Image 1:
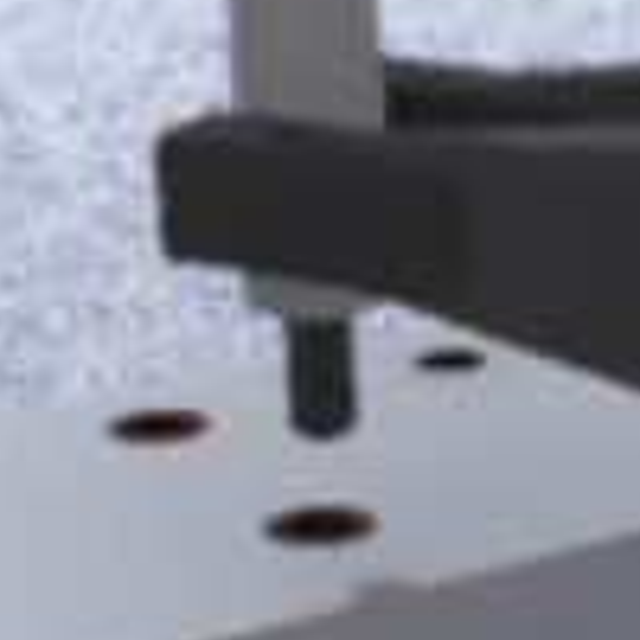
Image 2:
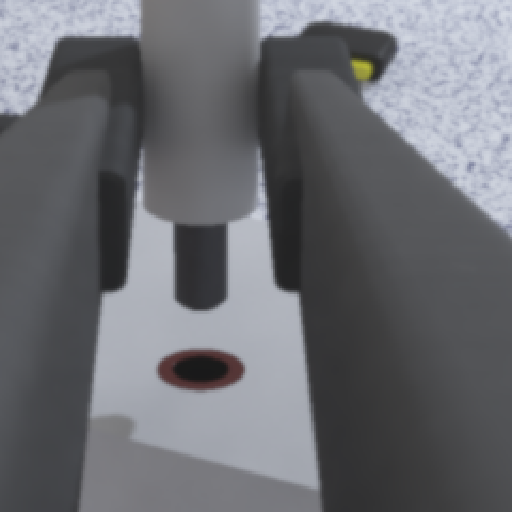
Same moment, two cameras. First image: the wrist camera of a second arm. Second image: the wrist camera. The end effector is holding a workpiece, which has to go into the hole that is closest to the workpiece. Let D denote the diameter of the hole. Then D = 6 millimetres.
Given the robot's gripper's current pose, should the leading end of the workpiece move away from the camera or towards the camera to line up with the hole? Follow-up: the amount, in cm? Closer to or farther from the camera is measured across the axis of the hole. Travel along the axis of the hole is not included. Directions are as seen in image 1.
Away, 0.1 cm

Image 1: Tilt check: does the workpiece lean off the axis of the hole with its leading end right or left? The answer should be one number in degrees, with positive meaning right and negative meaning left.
0
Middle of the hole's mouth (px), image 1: (319,526)
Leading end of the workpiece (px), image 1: (324,432)
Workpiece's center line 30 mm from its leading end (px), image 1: (304,58)
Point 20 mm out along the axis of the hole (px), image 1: (307,282)
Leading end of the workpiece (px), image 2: (200,303)
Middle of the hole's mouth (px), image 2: (200,369)
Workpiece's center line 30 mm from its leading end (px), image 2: (200,17)
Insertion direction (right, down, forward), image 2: [0.00, 0.95, 0.30]
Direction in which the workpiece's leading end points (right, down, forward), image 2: [0.00, 0.95, 0.30]
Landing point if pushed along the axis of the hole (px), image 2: (200,373)
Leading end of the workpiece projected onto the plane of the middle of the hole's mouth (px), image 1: (328,528)
